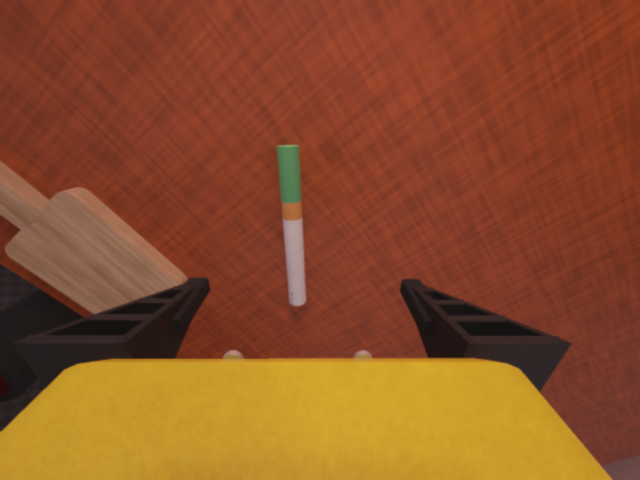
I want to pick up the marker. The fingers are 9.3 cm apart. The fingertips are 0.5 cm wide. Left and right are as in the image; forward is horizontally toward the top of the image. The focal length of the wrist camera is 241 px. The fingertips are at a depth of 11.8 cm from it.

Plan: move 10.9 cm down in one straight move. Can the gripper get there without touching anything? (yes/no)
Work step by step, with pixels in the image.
Path of the gripper's tip: (306, 284) to (310, 211)
Height above the table: 9.7 cm to -1.3 cm
After 9.7 cm, a finger hits the table at (365, 213).
Answer: no

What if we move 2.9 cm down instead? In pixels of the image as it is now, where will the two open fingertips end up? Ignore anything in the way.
(229, 255) and (385, 256)

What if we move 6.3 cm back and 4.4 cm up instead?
(198, 463) and (411, 460)
